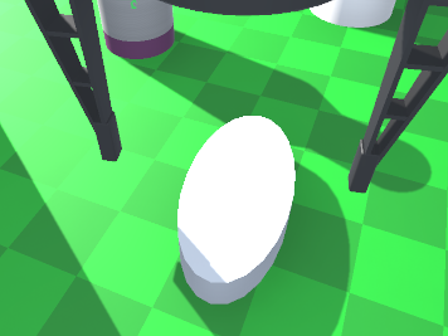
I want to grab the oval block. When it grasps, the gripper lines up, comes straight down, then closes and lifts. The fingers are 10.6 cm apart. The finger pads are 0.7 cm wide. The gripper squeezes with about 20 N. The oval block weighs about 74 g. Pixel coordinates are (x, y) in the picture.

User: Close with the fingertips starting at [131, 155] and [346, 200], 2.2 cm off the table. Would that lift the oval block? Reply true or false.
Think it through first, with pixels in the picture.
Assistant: Way in: clear.
Between the pads: nothing. They close 0.3 cm short of it.
Answer: false
